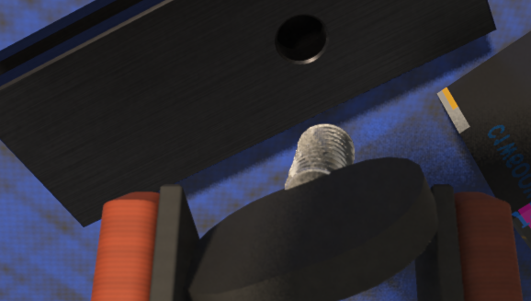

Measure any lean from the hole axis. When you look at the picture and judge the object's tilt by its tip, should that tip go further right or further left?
The tip should go further left.

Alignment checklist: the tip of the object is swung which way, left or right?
right

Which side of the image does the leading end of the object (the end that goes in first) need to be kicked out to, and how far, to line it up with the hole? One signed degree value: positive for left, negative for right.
11.9°

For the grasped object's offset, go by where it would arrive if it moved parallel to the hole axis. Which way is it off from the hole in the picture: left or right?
Left

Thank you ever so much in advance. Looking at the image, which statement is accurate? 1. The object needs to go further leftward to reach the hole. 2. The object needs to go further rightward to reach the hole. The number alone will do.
2

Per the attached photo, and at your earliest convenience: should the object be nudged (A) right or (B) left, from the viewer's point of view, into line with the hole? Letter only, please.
A

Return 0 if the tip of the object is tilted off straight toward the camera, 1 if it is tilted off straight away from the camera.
1

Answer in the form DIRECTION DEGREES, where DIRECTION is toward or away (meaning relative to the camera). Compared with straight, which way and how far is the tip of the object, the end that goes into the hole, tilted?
away 16.3

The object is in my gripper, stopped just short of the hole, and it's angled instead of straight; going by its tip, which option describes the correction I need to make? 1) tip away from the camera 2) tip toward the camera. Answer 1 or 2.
2
